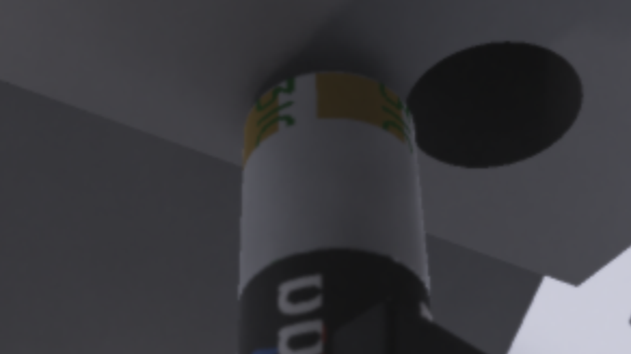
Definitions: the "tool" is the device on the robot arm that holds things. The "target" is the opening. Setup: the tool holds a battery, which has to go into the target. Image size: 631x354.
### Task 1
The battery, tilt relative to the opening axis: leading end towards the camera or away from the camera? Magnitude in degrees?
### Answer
2° away
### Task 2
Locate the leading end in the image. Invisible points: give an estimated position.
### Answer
(328,132)
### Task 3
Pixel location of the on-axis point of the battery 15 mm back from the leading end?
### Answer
(332,239)
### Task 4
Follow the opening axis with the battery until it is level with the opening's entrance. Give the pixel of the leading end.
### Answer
(328,120)
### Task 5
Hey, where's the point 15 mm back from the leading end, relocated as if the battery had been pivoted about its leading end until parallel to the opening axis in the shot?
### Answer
(335,241)
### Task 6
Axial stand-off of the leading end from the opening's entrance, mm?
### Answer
1.7 mm
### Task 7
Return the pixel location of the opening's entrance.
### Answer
(492,108)
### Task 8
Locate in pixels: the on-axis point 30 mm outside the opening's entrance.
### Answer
(534,341)
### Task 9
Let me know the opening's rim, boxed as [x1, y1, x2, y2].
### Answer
[403, 42, 582, 167]
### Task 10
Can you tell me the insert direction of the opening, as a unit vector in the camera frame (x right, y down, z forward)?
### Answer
[-0.03, -0.81, 0.58]
